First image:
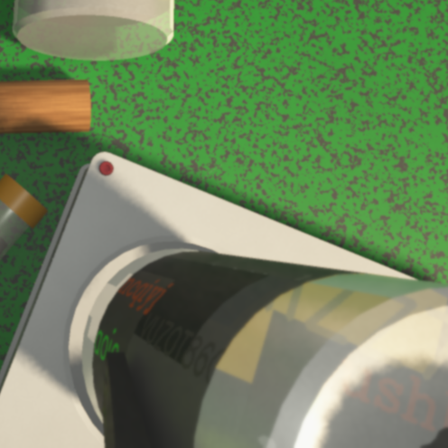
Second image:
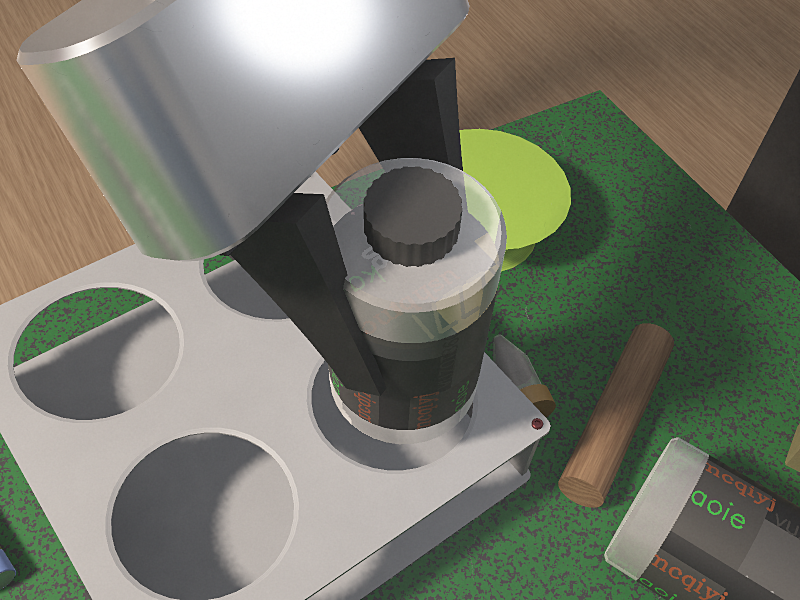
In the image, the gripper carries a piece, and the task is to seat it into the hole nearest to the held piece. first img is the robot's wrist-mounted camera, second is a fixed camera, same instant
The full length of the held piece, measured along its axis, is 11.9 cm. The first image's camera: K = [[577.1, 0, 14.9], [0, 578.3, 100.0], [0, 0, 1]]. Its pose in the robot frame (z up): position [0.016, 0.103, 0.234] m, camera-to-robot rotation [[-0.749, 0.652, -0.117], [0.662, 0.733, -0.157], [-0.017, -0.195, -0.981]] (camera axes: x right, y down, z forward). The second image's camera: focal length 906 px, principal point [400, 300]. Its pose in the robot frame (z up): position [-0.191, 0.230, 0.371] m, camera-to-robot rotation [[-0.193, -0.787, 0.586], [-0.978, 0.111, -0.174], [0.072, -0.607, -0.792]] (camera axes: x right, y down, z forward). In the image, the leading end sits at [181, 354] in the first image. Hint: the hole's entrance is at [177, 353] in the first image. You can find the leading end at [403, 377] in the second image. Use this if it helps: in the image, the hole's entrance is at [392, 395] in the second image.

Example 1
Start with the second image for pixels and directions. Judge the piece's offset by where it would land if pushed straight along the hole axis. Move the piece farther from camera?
No
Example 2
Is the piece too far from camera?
Yes
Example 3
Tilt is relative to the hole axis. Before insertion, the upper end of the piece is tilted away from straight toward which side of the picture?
Left
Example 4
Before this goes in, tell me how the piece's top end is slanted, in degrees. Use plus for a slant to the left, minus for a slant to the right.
+2°
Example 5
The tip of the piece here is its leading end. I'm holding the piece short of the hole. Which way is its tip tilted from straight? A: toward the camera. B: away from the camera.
B
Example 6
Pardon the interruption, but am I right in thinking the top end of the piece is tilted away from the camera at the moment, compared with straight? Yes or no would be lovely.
No
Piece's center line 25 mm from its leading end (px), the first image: [217, 376]
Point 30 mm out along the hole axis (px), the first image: [205, 378]
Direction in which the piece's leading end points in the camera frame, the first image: [-0.09, 0.20, 0.98]
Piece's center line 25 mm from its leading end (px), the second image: [405, 349]
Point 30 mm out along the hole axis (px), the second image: [397, 357]
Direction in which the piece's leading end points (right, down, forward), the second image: [-0.02, 0.53, 0.85]
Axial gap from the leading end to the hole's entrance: 14 mm
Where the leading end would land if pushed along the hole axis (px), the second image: [401, 395]
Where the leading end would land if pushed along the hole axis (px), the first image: [170, 343]
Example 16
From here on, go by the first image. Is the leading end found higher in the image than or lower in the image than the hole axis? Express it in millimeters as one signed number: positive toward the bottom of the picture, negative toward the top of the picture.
-3
